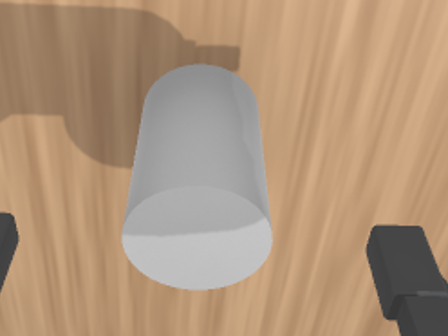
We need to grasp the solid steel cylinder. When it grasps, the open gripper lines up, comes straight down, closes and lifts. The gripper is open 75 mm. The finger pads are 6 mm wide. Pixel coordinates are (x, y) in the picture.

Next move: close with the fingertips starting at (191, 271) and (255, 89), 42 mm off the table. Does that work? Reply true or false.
true
